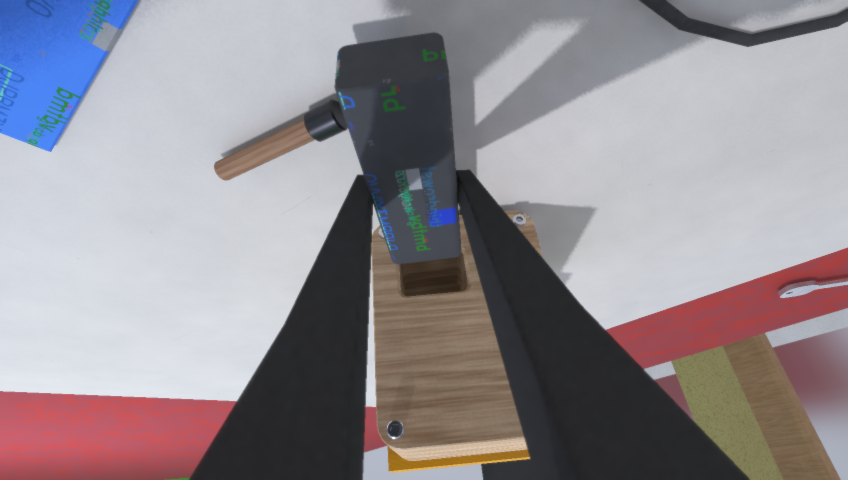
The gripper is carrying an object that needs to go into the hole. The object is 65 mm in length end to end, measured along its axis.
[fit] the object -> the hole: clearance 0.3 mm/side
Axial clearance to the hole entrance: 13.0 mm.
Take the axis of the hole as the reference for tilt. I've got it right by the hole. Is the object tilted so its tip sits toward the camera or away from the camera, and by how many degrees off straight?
Tip toward the camera, 4°

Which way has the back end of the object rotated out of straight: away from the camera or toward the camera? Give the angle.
Away from the camera, 4°

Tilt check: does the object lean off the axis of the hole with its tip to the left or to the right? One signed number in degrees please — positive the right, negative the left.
4

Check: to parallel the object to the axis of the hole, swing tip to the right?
no

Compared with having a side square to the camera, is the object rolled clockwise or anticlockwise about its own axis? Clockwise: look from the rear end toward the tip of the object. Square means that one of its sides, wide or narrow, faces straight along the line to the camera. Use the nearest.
clockwise

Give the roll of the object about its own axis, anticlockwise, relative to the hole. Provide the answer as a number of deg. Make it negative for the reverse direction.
-1

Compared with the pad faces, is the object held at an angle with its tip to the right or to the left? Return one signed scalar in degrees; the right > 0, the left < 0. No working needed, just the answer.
7

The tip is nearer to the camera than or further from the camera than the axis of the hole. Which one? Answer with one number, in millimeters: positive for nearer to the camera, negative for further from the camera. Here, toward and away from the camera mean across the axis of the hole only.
-4.6

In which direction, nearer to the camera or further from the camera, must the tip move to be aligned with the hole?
nearer

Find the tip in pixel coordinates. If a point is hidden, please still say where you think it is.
(425, 240)

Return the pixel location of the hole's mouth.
(432, 270)

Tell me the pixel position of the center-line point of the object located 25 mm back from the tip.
(415, 190)

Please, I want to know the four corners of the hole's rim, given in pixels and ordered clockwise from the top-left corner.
(398, 252), (462, 246), (469, 289), (401, 295)

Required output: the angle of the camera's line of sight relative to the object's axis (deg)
35

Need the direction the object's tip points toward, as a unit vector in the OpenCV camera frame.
[0.11, 0.56, 0.82]

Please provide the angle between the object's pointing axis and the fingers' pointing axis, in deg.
69

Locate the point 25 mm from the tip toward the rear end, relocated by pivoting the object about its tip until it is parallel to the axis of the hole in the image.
(422, 195)

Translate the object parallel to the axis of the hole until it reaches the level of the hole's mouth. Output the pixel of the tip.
(426, 259)
